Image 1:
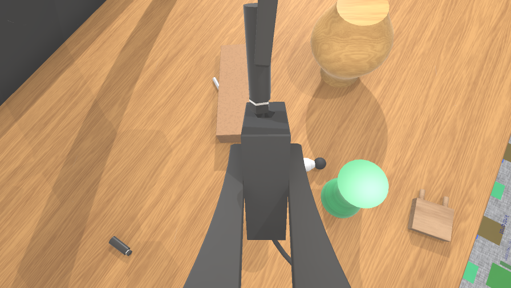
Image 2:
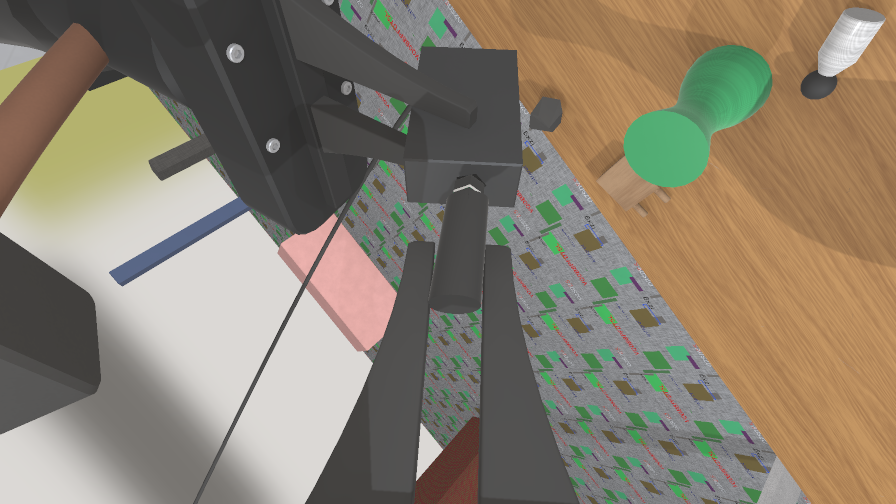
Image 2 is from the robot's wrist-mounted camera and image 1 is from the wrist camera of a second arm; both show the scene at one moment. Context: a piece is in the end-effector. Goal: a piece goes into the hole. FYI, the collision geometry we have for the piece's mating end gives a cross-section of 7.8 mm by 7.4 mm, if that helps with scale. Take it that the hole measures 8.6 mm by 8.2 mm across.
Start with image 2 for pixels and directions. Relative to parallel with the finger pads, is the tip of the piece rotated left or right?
Right

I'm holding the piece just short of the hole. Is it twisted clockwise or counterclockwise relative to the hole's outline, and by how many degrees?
Counterclockwise, 15 degrees.

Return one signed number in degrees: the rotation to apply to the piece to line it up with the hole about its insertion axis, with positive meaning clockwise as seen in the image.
15

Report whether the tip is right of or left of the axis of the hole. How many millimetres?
Left, 0.1 mm

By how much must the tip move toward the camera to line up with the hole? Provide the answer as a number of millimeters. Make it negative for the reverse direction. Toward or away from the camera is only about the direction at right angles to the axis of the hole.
-1.6

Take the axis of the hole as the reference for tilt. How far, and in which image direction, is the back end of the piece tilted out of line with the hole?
4° to the left

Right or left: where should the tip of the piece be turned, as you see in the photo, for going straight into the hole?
left

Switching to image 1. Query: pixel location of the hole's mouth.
[264, 113]

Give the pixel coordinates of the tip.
[260, 109]

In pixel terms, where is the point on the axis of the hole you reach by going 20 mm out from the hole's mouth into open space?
[264, 61]

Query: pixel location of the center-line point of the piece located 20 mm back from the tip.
[258, 57]

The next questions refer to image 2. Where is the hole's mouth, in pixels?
[469, 184]

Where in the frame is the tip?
[469, 185]

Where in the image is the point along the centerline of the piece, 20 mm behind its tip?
[461, 245]

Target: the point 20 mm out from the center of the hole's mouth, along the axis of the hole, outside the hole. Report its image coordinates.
[467, 244]

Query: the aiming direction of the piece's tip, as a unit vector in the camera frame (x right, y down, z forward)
[0.12, -0.81, 0.58]

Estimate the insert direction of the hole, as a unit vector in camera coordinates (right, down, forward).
[0.06, -0.82, 0.57]

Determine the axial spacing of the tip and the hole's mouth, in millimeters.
1.7 mm

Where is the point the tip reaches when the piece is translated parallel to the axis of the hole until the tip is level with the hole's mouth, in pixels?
[469, 180]

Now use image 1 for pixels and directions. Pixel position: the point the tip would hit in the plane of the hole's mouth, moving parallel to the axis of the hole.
[260, 113]

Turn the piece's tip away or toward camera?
toward

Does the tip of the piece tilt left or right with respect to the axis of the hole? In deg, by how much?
Right, 1°

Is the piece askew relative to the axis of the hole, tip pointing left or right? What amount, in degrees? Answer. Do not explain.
Right, 1°

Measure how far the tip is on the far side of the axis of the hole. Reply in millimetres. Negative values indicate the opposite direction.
-0.1

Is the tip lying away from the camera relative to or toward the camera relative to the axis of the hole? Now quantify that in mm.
Toward, 0.1 mm
